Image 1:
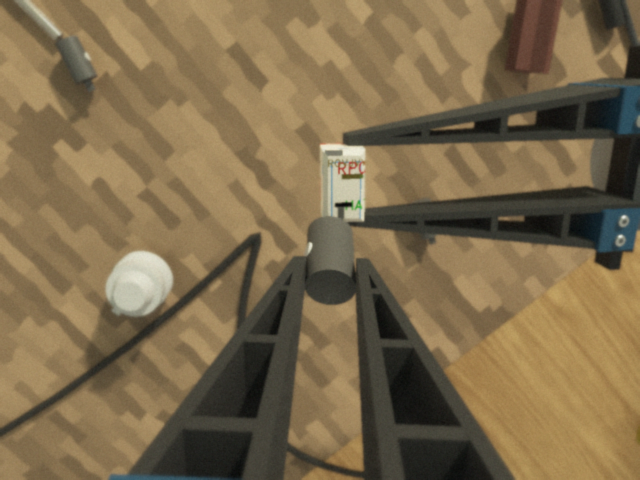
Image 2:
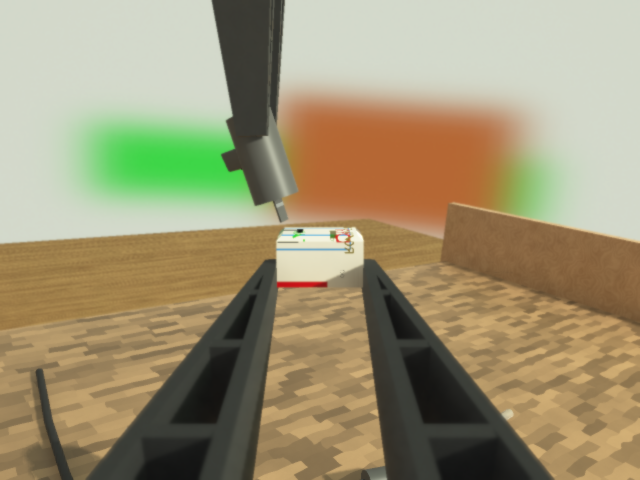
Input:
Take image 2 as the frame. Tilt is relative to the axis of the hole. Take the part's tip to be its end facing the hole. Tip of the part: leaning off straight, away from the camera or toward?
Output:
Toward

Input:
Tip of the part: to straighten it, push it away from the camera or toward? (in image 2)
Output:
Away

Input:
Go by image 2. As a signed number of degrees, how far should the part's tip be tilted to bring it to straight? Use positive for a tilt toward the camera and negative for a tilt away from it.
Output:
-5°

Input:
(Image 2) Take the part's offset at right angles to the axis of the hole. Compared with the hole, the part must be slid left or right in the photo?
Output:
Right

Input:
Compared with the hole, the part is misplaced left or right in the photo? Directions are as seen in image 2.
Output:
Left

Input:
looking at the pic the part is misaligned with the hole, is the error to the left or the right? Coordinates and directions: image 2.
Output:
to the left

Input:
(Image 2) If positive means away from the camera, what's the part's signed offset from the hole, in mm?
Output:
+5.3 mm

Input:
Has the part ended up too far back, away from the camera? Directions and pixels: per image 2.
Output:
Yes

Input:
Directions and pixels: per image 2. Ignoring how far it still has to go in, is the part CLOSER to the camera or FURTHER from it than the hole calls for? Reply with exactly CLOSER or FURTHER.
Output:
FURTHER

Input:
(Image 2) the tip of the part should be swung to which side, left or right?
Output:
left

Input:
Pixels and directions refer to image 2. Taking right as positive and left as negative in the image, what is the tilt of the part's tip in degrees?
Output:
18°
